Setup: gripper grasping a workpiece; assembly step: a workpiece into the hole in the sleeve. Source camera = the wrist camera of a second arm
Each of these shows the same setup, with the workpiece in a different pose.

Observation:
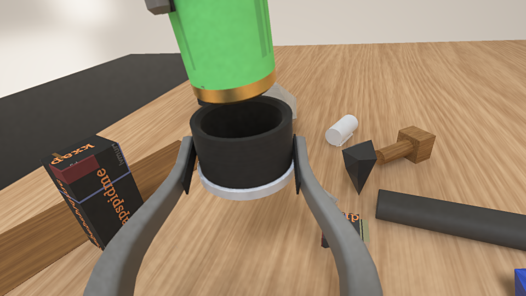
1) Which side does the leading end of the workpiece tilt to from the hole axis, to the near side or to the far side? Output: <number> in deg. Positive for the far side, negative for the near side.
3.3

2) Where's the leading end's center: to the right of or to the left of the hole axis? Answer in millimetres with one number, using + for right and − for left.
-1

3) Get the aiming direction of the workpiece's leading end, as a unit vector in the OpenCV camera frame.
[0.14, 0.79, 0.60]

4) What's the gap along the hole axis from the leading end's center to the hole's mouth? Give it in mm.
12 mm

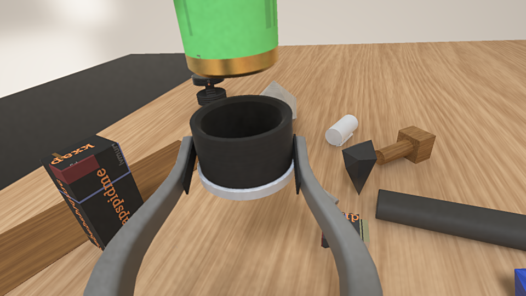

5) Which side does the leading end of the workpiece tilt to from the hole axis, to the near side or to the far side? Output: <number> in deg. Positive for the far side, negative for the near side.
0.0

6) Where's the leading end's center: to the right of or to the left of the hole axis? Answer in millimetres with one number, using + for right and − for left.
0

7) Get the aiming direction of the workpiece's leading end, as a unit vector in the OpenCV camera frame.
[0.07, 0.83, 0.55]

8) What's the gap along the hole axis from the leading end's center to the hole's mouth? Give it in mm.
23 mm

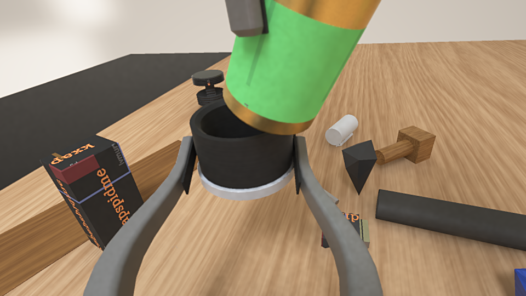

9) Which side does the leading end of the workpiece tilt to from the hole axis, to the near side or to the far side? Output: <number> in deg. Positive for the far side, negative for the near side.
12.6

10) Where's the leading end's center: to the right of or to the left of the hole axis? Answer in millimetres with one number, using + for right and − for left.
12

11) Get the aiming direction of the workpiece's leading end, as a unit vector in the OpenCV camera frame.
[-0.30, 0.69, 0.66]

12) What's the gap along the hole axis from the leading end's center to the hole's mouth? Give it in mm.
10 mm
